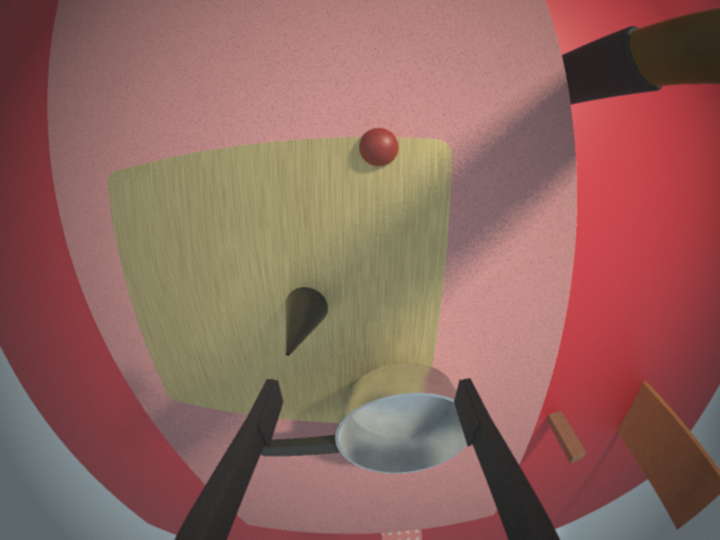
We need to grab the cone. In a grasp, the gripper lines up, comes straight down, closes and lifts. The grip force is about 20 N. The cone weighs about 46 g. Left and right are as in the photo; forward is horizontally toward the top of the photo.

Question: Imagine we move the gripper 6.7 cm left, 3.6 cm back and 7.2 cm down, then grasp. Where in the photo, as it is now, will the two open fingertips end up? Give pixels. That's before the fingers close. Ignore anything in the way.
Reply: [232, 354] and [339, 360]

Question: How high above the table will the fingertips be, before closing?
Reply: 8.9 cm

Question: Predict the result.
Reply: The fingers miss it, and close on air.

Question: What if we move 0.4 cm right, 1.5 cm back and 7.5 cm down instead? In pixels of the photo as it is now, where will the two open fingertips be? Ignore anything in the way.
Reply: [312, 337] and [432, 336]

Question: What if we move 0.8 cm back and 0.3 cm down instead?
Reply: [284, 396] and [452, 396]

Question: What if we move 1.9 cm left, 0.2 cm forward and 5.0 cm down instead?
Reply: [271, 334] and [409, 336]

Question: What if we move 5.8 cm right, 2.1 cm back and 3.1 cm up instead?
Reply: [394, 468] and [556, 442]
